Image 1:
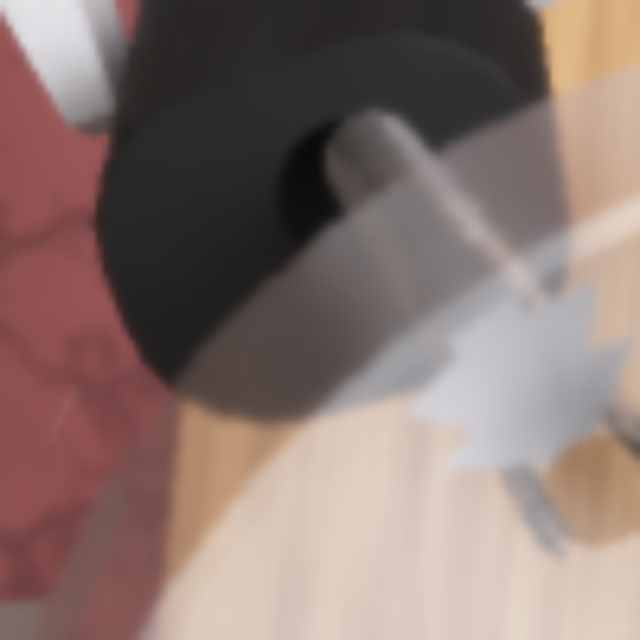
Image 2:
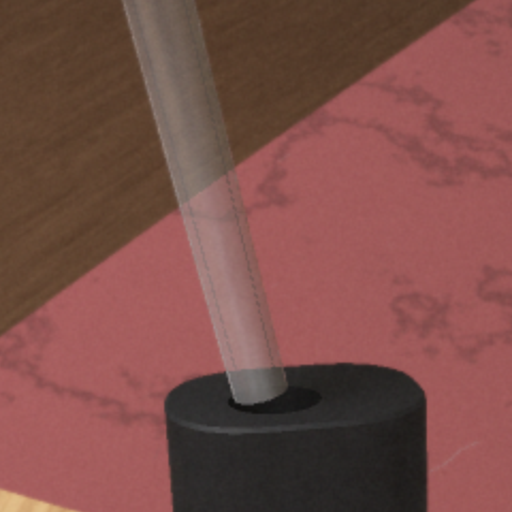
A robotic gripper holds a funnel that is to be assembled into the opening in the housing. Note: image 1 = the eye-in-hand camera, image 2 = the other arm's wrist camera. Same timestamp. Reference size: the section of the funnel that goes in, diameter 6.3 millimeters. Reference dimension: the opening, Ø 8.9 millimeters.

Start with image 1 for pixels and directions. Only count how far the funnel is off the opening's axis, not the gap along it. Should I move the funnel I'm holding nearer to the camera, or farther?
I should move it farther.
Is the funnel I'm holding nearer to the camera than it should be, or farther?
It's nearer than it should be.
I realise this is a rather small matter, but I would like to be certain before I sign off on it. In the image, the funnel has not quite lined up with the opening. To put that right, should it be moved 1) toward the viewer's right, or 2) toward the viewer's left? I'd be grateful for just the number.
2
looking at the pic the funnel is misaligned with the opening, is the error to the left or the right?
to the right
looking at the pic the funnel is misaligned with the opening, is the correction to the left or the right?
to the left
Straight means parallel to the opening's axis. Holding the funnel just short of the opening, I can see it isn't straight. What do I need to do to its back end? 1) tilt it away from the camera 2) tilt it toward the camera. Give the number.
1
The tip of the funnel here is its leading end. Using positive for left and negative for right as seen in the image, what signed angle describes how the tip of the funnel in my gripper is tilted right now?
10°
